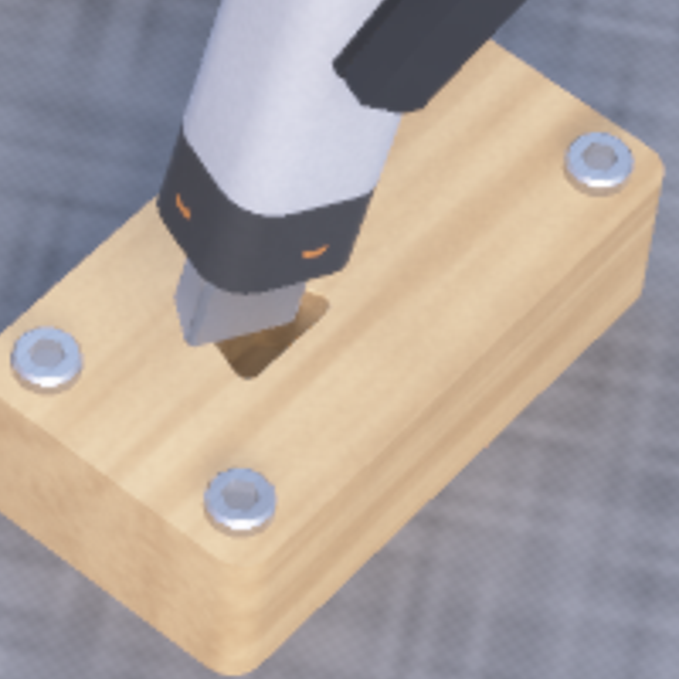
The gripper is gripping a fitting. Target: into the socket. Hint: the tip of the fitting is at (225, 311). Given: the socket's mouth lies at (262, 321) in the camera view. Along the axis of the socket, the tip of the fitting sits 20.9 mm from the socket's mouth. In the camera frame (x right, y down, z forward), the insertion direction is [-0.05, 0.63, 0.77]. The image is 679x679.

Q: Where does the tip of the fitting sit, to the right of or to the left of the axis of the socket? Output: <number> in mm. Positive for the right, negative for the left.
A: -3.4
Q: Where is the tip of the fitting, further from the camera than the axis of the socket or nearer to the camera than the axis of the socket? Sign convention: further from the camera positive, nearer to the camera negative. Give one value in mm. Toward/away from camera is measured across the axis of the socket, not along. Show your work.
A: Tip at (225, 311), socket at (262, 321)
Gap along the axis ≈ 20.9 mm
Pushed straight in, it lands at (212, 448)
Its miss has a component of 130.8 px nearer to the camera
Scale that way ≈ 8.86 px/mm
Offset = 130.8 / 8.86 = 14.8 mm
Final answer: -14.8
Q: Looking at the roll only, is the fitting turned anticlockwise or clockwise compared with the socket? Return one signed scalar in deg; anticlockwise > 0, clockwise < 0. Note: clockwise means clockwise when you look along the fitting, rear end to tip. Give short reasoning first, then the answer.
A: Across its tip, its midline runs from (173, 324) to (276, 298)
Matched to the socket, that would run from (187, 338) to (262, 283)
So it's rolled about 21° clockwise
Final answer: -21
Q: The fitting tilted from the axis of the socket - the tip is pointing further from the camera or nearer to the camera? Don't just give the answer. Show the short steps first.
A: If it were straight, the fitting would be seen about 37° from end-on
It's seen about 46° from end-on
Its rear end leans 46 - 37 = 9° further from the camera, so its tip points nearer to the camera
Final answer: nearer
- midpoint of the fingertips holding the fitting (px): (311, 12)
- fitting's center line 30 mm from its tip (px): (308, 71)
